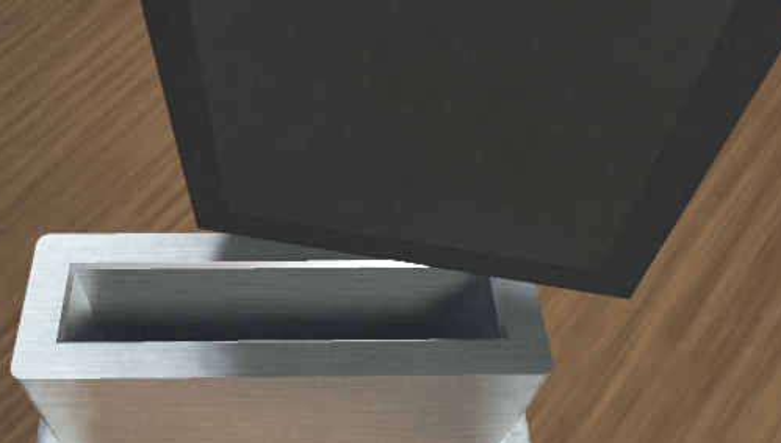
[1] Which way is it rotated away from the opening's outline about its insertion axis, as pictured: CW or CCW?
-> CW

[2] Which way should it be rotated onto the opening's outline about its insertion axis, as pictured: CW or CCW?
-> CCW

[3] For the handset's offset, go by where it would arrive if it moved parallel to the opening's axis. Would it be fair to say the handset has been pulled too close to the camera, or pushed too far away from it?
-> pushed

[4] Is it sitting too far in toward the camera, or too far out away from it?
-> Too far out away from it

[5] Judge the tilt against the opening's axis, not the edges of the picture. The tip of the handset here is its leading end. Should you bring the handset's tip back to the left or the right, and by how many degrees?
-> The left, 3.5°

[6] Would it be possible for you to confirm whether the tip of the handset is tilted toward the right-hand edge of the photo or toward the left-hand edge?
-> It is tilted toward the right-hand edge.

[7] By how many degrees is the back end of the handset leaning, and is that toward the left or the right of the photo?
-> 3.5°, toward the left.

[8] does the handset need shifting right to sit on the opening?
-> no

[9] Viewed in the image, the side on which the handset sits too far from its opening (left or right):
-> Right
